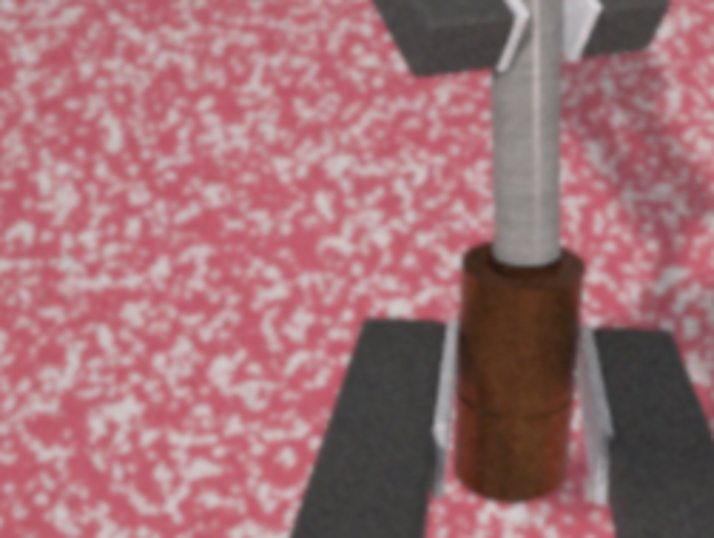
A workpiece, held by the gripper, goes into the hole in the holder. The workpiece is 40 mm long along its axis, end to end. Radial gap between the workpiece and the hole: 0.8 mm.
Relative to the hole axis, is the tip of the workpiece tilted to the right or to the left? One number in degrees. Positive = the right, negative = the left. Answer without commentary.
4
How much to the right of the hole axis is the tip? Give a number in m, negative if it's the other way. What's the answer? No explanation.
0.000
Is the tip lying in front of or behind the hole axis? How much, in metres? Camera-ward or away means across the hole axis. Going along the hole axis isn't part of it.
0.000 m
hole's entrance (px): (523, 263)
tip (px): (527, 252)
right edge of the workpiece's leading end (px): (560, 252)
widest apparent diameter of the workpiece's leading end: 66 px
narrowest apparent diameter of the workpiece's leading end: 24 px
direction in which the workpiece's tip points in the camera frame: [0.00, 0.95, 0.30]
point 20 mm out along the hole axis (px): (533, 119)
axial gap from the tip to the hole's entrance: 0.002 m
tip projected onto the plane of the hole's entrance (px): (526, 262)
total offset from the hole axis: 0.001 m
